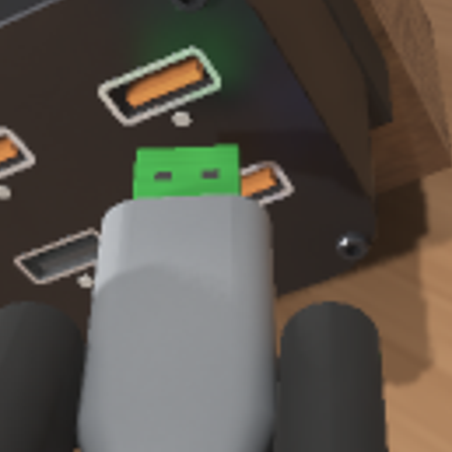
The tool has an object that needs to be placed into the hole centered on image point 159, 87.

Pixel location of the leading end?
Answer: [189, 161]
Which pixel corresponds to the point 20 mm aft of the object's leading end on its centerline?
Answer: [185, 272]
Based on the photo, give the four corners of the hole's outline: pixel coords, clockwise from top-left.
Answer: [104, 90], [195, 52], [215, 83], [126, 119]
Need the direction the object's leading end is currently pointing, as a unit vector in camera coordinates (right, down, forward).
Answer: [-0.07, -0.68, 0.73]
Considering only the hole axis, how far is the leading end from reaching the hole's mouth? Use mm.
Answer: 6.3 mm
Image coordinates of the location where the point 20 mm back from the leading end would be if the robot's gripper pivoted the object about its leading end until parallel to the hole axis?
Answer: [180, 285]
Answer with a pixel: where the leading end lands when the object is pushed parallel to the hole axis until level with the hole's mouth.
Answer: [192, 127]
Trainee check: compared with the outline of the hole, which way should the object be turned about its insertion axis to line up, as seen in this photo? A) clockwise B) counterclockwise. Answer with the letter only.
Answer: B
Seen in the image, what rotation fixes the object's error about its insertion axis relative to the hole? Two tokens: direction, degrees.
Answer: anticlockwise 25
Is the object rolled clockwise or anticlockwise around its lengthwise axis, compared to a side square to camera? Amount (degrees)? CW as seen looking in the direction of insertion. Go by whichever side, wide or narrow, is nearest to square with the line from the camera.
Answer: 7 degrees anticlockwise
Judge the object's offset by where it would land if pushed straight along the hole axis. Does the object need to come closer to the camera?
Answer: Yes.
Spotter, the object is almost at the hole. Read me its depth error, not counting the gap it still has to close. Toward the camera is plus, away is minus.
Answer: -5.6 mm
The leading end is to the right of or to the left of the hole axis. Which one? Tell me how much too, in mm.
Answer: 4.3 mm right
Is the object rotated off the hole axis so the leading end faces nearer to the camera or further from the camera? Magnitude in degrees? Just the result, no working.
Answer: 6 degrees further
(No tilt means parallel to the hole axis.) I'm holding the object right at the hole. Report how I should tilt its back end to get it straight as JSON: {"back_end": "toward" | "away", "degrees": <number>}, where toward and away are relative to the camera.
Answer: {"back_end": "away", "degrees": 6}
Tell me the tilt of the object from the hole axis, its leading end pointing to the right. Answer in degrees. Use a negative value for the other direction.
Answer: -1
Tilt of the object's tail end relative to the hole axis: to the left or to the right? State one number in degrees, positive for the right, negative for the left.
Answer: +1
